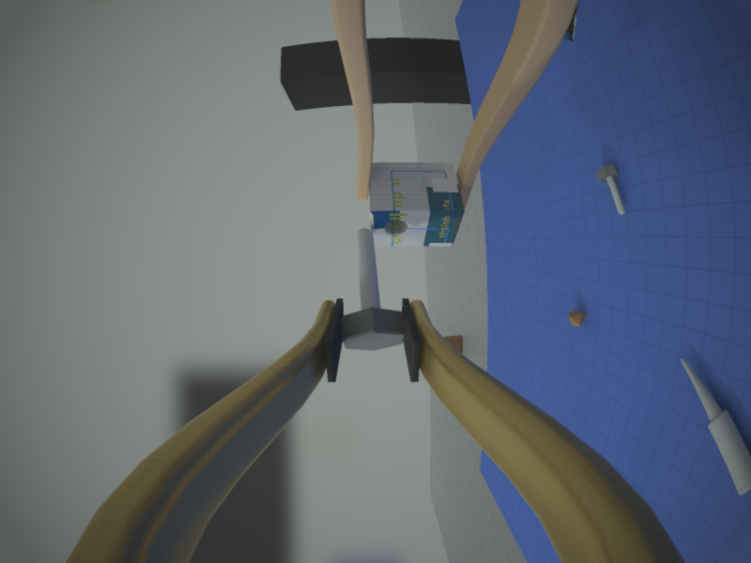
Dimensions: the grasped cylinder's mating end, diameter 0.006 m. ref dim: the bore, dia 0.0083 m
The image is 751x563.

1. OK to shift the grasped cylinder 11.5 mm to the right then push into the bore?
Not yet. Tilt the grasped cylinder's tail end 4° to the left, pivoting on its tip. Then make that move, and push it straight in.
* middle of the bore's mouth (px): (396, 228)
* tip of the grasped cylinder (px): (364, 229)
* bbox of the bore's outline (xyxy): [385, 221, 408, 235]
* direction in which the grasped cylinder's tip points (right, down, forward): [-0.09, -0.89, 0.44]
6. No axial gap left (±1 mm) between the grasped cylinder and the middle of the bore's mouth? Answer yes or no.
yes
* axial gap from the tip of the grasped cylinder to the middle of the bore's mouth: 0.2 mm
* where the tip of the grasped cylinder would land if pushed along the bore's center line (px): (364, 229)
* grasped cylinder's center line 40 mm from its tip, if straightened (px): (364, 340)
